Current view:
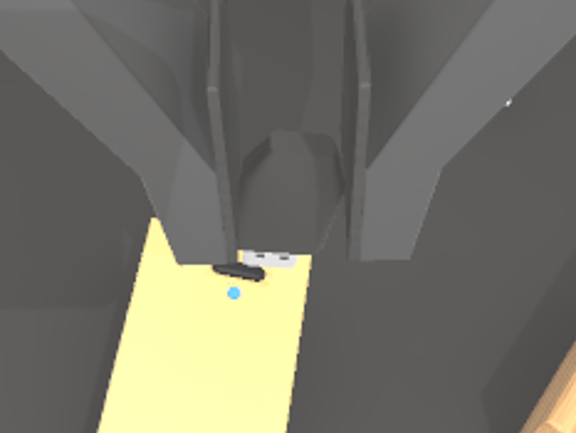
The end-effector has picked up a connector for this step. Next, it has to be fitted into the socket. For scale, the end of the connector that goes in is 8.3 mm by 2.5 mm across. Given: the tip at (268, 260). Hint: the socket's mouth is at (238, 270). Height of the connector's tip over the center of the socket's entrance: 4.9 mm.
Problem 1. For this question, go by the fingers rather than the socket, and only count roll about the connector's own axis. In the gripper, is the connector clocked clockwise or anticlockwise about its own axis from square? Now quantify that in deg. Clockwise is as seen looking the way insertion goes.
0°

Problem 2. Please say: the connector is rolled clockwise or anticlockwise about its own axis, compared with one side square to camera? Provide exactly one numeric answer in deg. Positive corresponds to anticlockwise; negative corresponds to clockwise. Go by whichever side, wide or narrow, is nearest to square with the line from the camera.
+14

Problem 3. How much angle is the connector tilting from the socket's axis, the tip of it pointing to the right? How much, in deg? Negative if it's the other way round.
0

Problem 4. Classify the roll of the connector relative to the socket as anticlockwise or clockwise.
anticlockwise
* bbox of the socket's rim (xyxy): [211, 258, 265, 281]
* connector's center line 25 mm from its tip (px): (297, 163)
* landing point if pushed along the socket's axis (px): (264, 276)
